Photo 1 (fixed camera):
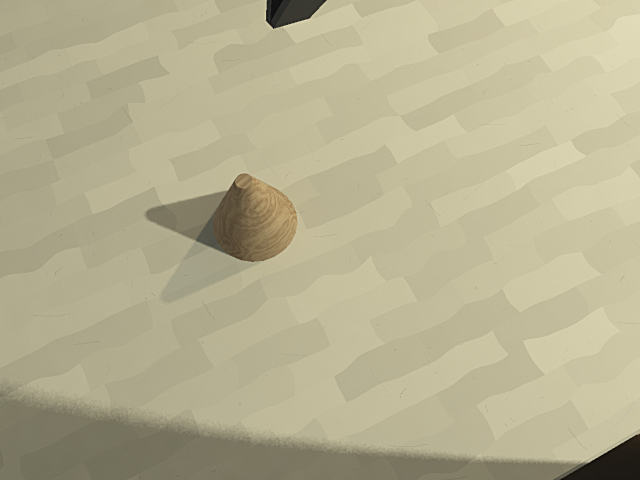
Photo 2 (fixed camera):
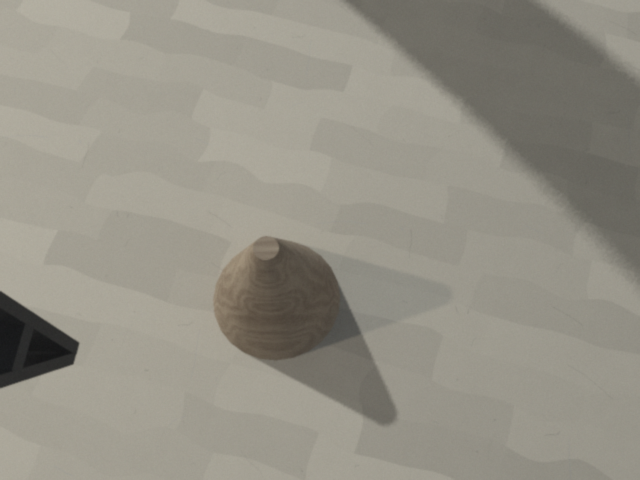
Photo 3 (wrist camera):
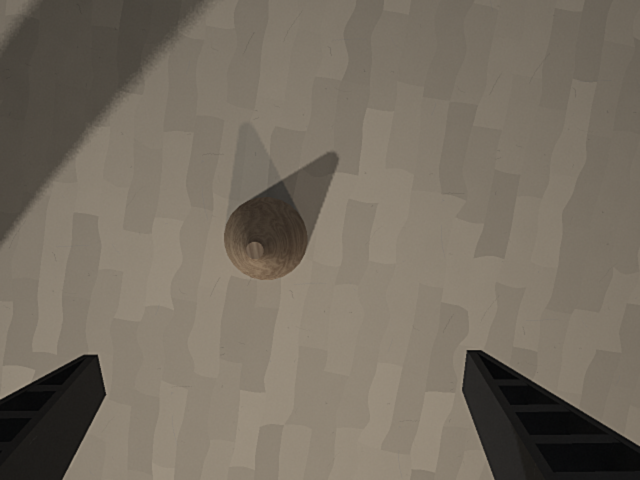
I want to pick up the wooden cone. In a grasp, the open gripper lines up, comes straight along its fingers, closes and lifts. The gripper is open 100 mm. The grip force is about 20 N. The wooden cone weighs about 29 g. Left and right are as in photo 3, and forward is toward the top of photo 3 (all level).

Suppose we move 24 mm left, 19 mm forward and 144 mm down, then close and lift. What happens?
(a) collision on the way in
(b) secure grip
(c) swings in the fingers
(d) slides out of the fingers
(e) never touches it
b
